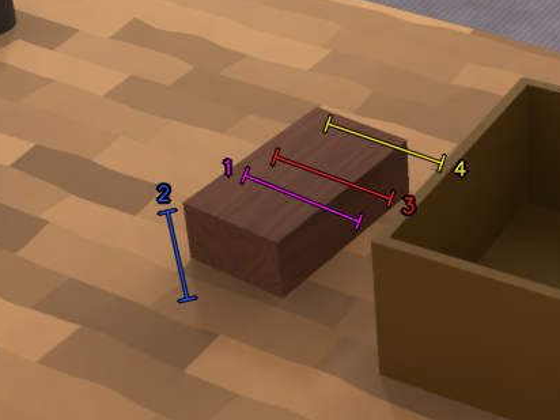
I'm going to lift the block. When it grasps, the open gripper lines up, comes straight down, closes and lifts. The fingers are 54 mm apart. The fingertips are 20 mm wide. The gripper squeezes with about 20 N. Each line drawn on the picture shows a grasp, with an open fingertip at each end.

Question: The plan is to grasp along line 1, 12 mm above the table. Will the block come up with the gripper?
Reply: Yes.
